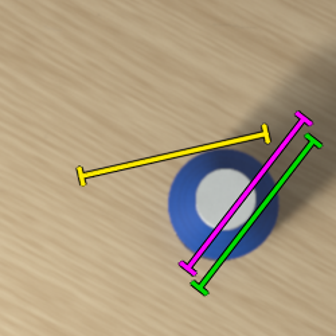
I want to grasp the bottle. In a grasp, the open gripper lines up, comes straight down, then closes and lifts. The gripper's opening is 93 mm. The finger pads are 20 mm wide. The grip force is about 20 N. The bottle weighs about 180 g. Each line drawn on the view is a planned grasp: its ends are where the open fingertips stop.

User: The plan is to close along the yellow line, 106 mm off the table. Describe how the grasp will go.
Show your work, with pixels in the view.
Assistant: Open fingertips: [81, 176] and [266, 133]
Way in: clear.
Between the pads: nothing. They close 4 mm to the side of it.
Answer: The fingers miss it, and close on air.
